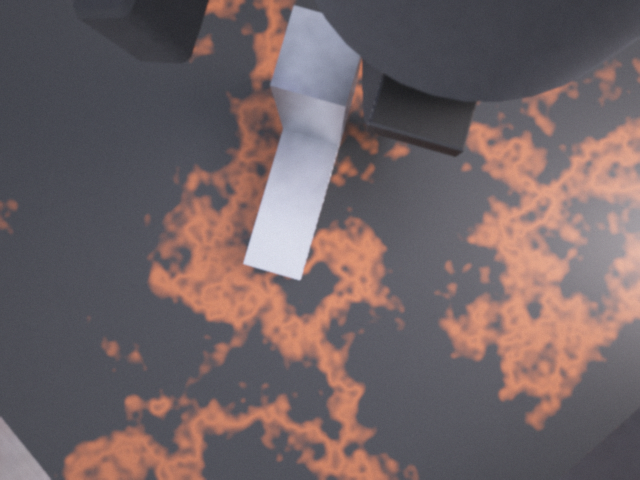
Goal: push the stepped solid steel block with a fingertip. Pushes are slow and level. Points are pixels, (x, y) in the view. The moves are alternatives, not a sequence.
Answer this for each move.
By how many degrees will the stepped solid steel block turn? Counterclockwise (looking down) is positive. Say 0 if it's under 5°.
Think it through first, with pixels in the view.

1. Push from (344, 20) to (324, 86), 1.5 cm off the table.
Center of mass: (311, 124)
The line of the push goes through the center of mass.
That leaves almost no lever to turn it.
Answer: 0

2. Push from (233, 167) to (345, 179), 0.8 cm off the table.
Center of mass: (311, 124)
Looking along the push, its line passes 2.3 cm right of the center of mass.
Pushing on the right turns it counterclockwise.
Answer: 58

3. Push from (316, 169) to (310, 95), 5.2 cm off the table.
Center of mass: (311, 124)
Looking along the push, its line passes 0.1 cm right of the center of mass.
That leaves almost no lever to turn it.
Answer: 0

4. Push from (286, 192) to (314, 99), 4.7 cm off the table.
Center of mass: (311, 124)
Looking along the push, its line passes 0.1 cm right of the center of mass.
That leaves almost no lever to turn it.
Answer: 0

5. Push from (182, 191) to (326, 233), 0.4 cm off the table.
Center of mass: (311, 124)
Looking along the push, its line passes 5.1 cm right of the center of mass.
Pushing on the right turns it counterclockwise.
Answer: 41
